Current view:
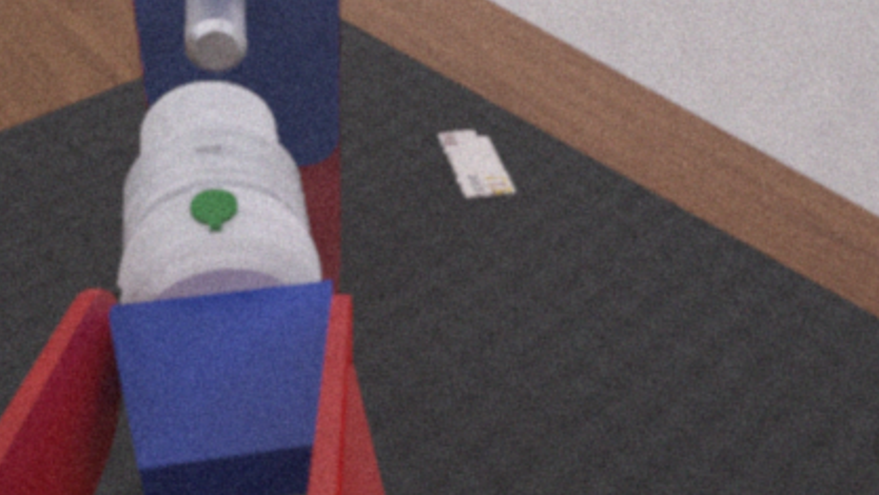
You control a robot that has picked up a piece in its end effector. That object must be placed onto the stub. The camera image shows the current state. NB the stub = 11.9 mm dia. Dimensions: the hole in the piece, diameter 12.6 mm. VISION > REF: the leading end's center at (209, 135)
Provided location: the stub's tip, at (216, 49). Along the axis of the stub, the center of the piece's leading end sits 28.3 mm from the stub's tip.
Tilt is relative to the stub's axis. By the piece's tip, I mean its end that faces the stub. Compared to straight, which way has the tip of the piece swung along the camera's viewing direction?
Toward the camera
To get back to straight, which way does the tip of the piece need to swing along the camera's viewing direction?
Away from the camera
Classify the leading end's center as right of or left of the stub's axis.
Left
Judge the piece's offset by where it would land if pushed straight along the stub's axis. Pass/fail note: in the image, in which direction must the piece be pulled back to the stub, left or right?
Right
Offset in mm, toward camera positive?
-0.7 mm
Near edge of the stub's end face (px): (215, 30)
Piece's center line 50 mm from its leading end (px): (228, 365)
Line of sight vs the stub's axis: 30 degrees
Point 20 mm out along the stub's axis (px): (217, 105)
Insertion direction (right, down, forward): [-0.14, -0.56, 0.82]
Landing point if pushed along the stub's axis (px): (208, 53)
